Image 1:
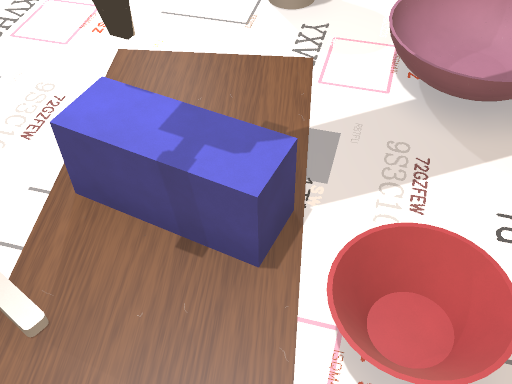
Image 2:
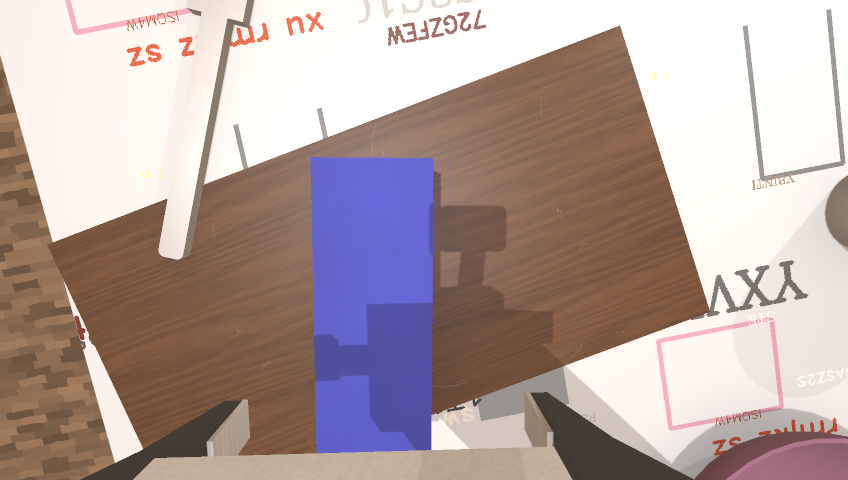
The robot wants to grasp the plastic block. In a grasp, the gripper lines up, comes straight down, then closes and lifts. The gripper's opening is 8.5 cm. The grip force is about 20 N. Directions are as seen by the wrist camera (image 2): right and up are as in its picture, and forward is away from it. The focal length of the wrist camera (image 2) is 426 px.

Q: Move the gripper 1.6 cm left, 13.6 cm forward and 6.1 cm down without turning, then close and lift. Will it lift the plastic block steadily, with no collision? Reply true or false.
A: false

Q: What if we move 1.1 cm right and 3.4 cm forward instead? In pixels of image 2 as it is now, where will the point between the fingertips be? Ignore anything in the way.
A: (423, 378)

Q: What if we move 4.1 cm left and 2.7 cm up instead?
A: (255, 327)

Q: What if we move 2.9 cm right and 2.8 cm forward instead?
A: (470, 383)

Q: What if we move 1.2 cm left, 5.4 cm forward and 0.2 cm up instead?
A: (371, 359)
